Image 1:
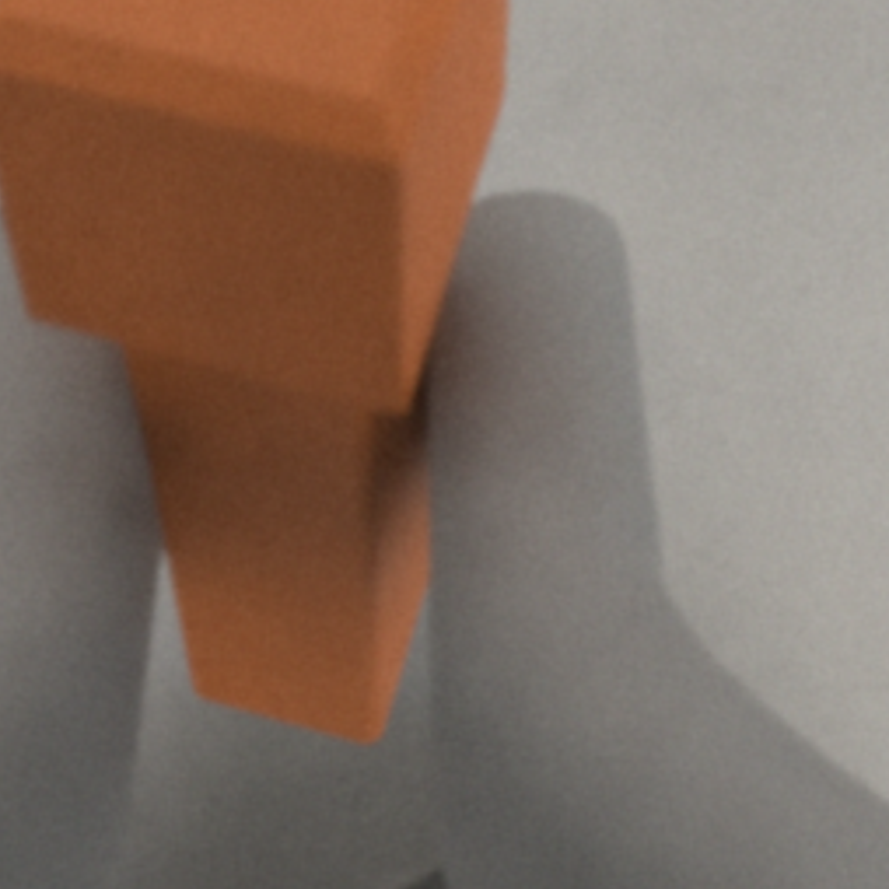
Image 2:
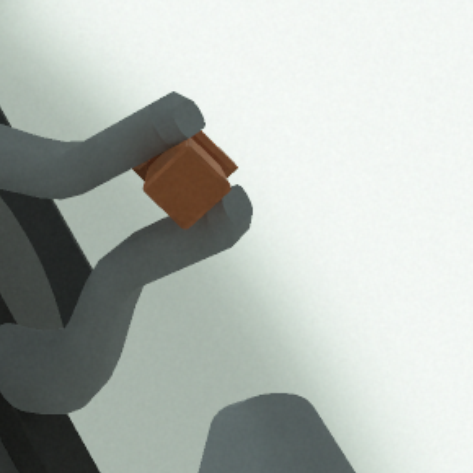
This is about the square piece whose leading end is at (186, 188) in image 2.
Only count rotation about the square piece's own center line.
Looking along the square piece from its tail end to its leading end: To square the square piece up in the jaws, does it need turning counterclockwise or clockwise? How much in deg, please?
16 degrees counterclockwise

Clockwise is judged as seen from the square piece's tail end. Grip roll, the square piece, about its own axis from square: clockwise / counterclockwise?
clockwise

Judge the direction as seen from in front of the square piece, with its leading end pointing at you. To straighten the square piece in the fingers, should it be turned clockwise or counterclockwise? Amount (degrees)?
16 degrees clockwise
